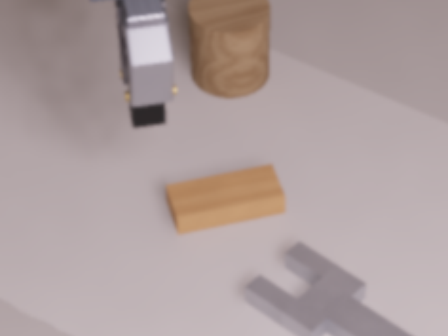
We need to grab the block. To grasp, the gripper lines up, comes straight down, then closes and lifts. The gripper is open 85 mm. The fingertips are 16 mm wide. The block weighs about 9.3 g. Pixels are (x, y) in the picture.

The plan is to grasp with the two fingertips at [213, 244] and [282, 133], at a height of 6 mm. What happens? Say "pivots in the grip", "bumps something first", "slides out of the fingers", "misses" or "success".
success
